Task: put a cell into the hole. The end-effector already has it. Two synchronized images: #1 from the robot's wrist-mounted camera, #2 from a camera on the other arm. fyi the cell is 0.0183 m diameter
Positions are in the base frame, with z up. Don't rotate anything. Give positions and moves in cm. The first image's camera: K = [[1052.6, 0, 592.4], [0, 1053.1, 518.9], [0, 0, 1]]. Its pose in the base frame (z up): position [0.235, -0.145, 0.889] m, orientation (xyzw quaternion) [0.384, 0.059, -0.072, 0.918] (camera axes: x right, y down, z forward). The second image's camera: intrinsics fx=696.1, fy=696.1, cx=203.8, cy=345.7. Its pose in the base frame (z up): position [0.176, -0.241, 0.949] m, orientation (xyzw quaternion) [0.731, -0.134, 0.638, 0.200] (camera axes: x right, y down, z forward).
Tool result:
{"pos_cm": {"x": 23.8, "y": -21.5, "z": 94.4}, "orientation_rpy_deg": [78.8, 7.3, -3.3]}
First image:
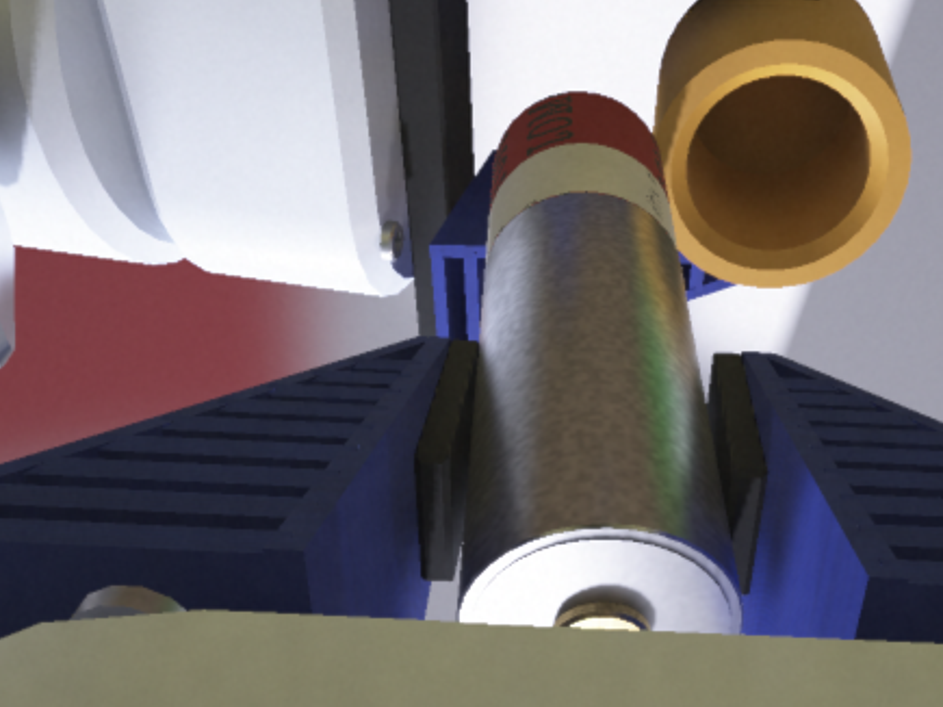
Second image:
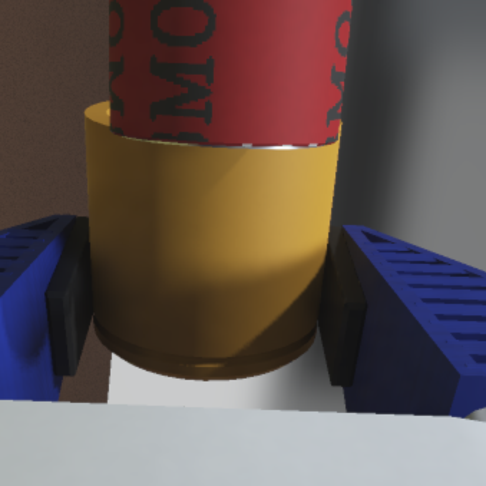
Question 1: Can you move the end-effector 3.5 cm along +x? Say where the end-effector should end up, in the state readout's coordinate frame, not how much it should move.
{"x": 27.3, "y": -21.5, "z": 94.4}
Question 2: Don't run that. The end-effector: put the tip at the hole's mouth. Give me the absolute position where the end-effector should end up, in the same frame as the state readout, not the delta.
{"x": 25.9, "y": -21.7, "z": 94.0}
